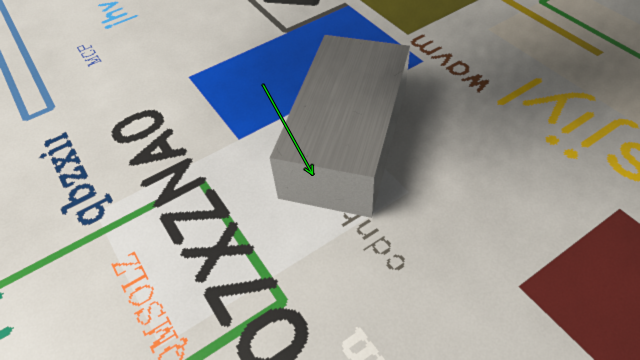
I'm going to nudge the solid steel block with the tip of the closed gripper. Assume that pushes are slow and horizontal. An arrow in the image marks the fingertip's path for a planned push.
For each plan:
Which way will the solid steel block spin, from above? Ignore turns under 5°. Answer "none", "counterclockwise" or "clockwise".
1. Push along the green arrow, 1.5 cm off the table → counterclockwise
